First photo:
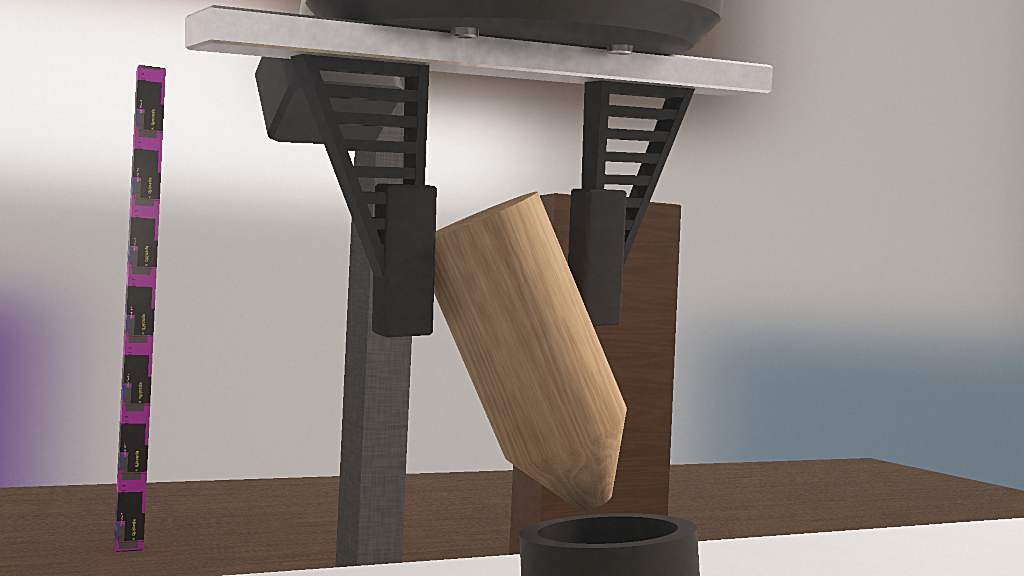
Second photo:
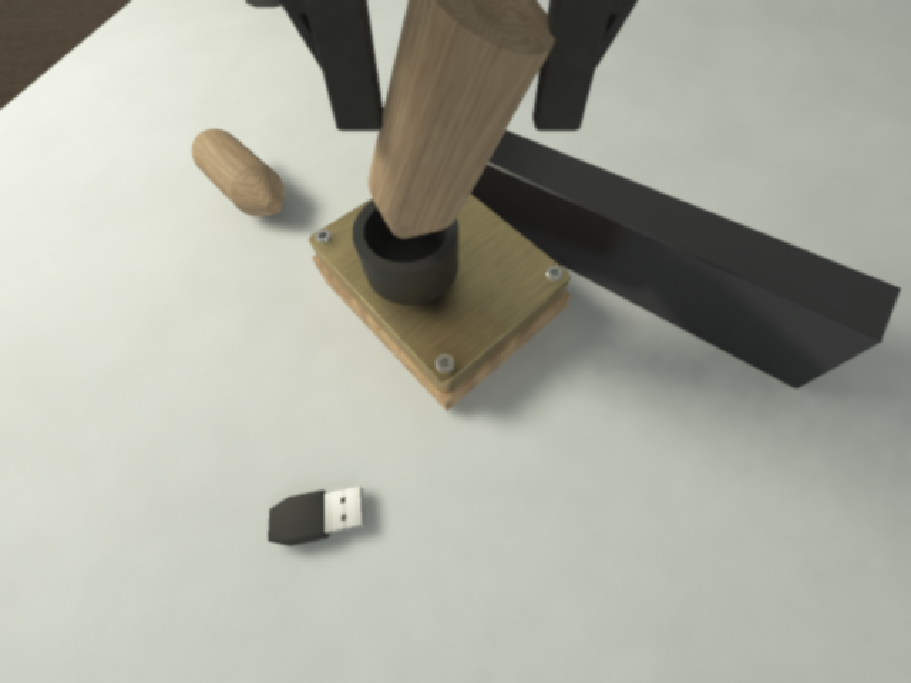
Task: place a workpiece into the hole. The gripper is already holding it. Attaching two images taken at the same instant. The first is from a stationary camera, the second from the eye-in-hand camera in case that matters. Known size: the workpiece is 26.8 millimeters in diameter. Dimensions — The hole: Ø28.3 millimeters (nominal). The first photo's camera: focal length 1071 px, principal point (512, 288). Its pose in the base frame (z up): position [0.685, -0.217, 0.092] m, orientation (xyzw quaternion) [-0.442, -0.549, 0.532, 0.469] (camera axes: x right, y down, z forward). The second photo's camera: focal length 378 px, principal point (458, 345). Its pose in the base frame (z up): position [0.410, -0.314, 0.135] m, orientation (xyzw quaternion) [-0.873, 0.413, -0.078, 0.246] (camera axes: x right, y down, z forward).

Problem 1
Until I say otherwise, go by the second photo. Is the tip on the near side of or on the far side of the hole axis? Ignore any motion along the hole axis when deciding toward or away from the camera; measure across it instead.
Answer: Near side
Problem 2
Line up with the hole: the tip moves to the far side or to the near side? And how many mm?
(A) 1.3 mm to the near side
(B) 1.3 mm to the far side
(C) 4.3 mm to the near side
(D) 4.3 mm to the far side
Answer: D
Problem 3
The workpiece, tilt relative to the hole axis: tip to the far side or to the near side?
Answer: Far side
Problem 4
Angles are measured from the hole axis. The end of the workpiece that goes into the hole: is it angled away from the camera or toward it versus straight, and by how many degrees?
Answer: Away from the camera, 6°
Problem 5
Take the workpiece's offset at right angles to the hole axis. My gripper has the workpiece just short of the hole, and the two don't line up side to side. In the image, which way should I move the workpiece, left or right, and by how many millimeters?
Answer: Right, 1.2 mm
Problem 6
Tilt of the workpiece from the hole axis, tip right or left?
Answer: Left
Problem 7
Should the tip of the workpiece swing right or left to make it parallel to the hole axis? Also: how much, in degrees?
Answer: Right, 21°
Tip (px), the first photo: (594, 501)
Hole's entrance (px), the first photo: (607, 529)
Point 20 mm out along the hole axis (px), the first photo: (601, 430)
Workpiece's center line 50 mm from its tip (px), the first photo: (501, 279)
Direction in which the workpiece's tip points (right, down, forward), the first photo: [0.38, 0.91, 0.13]
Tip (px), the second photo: (401, 228)
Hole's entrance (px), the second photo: (405, 228)
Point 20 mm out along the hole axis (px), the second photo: (396, 179)
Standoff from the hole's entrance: 5.1 mm
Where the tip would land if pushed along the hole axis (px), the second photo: (403, 239)
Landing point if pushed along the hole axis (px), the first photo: (595, 526)
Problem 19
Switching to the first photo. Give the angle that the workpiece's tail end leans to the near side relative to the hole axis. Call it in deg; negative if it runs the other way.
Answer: 12
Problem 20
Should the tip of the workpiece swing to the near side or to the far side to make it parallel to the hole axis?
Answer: Near side
